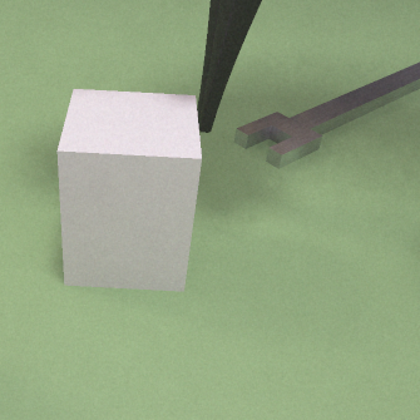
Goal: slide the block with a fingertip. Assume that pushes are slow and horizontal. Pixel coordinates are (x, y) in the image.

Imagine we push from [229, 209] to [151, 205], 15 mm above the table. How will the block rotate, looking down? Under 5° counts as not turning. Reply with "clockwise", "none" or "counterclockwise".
counterclockwise
